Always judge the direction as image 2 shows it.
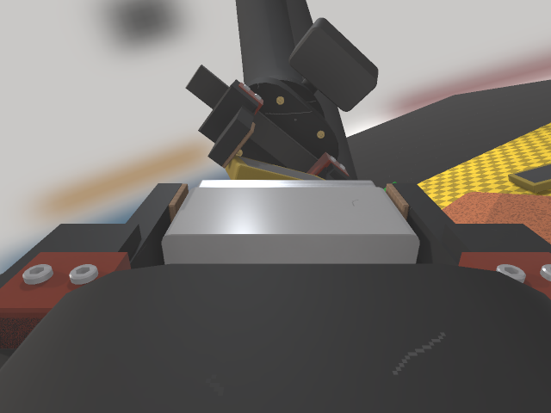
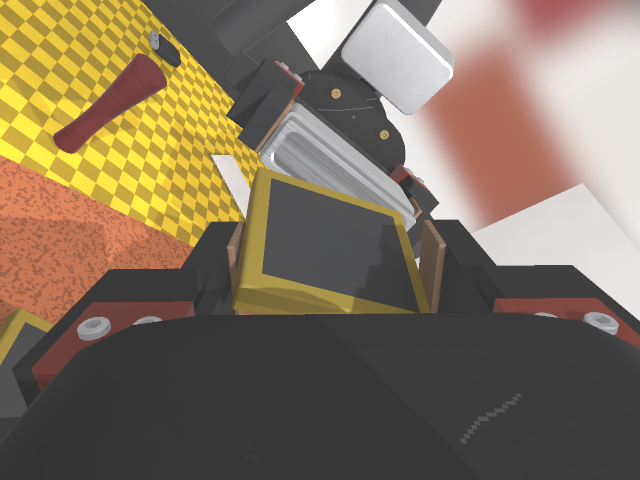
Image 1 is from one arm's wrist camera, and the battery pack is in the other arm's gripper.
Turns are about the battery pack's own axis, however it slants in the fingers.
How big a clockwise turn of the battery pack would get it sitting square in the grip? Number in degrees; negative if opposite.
-23
